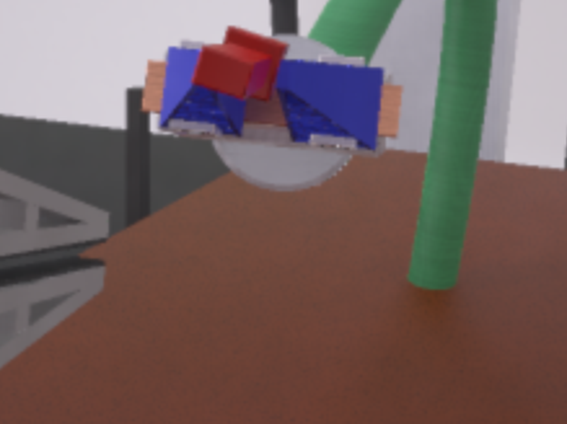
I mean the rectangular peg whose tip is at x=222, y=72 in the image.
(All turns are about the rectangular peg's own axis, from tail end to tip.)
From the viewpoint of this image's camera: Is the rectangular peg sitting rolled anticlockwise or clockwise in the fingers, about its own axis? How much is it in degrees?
clockwise, 12 degrees
